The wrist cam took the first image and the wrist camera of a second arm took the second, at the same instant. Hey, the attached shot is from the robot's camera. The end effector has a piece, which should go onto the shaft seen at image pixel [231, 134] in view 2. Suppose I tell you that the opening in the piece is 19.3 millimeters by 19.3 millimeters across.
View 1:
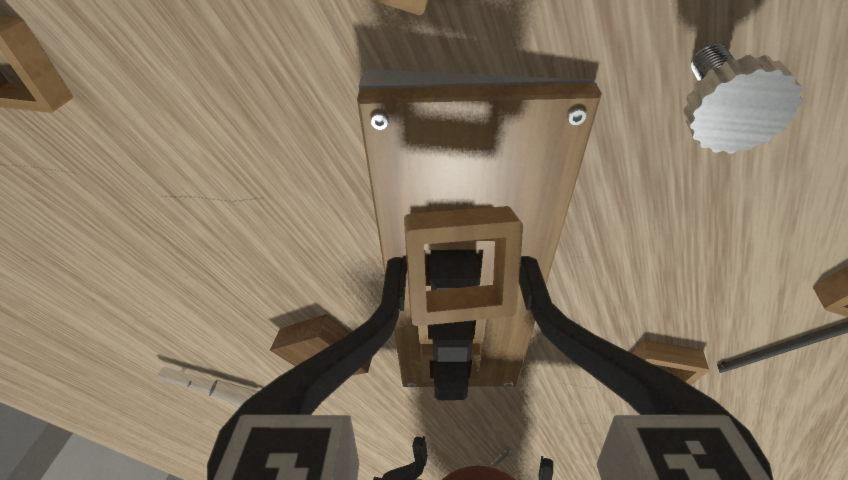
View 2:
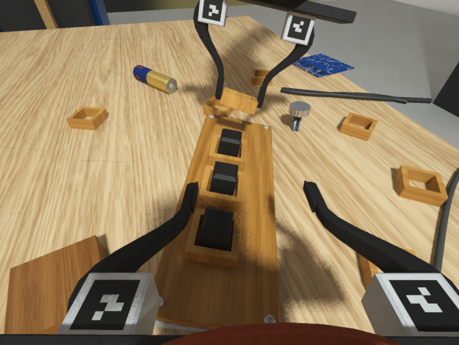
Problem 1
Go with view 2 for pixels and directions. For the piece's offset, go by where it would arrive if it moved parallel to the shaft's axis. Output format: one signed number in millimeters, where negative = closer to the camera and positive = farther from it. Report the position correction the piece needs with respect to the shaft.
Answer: -28
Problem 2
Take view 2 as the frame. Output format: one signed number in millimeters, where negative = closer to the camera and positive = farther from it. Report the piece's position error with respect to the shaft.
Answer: 28
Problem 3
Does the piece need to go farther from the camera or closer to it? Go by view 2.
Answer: Closer to the camera, by 28 mm.
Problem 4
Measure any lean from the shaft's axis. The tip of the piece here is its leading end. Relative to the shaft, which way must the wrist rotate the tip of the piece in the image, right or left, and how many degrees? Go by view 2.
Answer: Right, 7 degrees
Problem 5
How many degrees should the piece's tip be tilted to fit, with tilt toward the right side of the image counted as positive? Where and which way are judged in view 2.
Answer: 7°
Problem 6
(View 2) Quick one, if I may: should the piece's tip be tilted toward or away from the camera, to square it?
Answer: Away
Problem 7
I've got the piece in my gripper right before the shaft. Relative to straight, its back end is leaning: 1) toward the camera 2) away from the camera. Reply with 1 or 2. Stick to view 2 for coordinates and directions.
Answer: 2
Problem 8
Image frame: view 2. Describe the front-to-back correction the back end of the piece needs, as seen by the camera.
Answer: Leaning toward the camera
